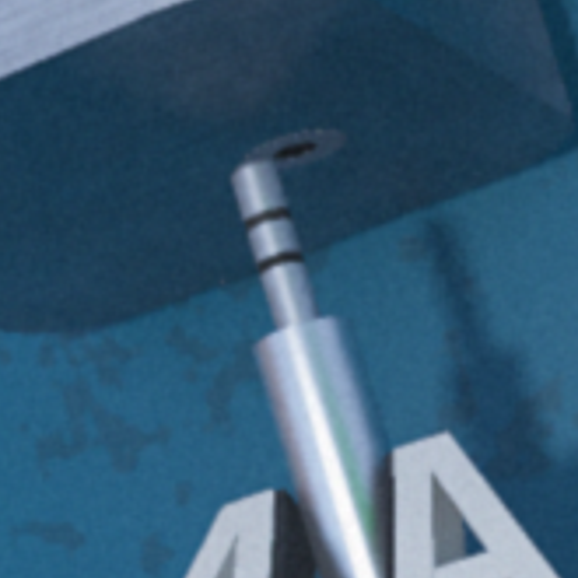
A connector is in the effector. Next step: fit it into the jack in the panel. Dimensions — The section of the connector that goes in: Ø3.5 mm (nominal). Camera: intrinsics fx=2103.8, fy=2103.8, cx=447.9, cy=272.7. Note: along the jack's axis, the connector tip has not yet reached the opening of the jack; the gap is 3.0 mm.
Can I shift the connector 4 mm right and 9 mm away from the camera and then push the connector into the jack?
Yes. It's already straight, so go ahead.
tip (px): (251, 166)
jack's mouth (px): (294, 150)
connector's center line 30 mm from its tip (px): (364, 537)
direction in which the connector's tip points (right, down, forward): [-0.30, -0.93, 0.23]
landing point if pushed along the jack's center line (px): (241, 130)
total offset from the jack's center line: 9 mm
